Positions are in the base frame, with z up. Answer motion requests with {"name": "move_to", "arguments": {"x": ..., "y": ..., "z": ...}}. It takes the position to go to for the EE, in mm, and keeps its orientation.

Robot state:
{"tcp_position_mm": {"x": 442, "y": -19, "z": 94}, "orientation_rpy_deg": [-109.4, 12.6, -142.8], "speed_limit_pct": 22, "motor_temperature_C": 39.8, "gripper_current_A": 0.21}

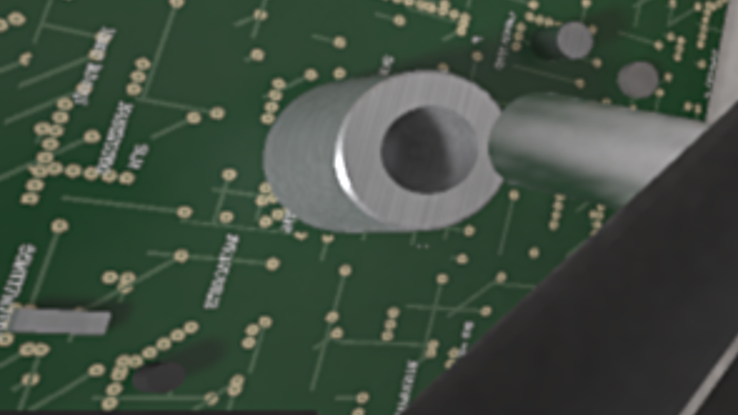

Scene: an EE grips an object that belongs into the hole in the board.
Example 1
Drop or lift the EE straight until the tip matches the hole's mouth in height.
{"name": "move_to", "arguments": {"x": 442, "y": -19, "z": 66}}
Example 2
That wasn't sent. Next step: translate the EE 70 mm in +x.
{"name": "move_to", "arguments": {"x": 512, "y": -19, "z": 94}}
